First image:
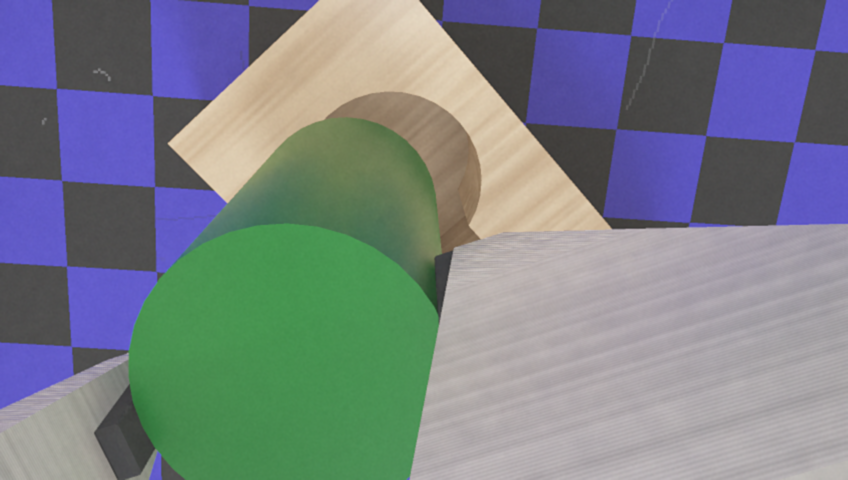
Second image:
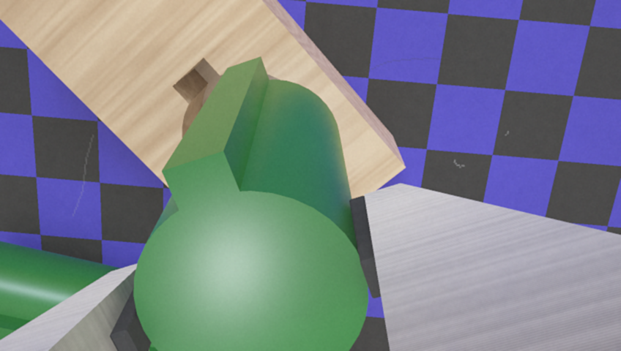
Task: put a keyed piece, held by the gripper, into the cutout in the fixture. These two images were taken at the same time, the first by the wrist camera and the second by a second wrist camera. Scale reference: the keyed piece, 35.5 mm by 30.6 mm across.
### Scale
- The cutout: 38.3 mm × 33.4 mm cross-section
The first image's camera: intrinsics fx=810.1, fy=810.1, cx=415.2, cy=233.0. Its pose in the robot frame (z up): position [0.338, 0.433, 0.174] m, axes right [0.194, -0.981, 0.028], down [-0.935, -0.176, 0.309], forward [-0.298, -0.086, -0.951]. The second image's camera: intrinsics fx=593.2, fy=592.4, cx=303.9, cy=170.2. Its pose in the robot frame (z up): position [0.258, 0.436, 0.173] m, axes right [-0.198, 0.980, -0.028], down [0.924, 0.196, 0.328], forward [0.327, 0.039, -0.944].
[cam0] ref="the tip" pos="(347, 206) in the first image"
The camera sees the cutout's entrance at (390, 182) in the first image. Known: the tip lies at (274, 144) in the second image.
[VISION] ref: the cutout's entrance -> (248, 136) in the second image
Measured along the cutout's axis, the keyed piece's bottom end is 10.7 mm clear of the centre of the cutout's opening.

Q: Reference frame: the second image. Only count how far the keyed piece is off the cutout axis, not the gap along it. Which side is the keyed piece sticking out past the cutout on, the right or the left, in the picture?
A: right

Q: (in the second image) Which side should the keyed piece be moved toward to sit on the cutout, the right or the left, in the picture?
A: left

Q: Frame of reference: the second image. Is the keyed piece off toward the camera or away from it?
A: toward

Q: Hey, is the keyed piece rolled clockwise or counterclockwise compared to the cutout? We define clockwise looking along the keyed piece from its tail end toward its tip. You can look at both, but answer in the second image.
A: clockwise

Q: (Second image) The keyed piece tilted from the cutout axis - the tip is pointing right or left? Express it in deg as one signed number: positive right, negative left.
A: -2

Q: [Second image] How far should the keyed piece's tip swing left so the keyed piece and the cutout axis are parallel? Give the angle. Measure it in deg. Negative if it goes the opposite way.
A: -2

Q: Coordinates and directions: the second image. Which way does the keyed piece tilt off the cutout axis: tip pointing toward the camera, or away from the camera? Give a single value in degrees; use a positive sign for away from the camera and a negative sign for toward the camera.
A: -1
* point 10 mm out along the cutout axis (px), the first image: (390, 197)
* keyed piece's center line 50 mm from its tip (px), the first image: (310, 319)
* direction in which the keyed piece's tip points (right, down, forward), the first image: [0.00, -0.28, 0.96]
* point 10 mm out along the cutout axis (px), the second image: (243, 148)
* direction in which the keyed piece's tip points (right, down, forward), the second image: [0.00, -0.35, 0.94]
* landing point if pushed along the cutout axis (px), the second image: (277, 132)
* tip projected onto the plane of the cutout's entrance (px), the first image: (350, 190)

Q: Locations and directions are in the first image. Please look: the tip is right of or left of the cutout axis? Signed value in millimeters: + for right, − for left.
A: -7.5
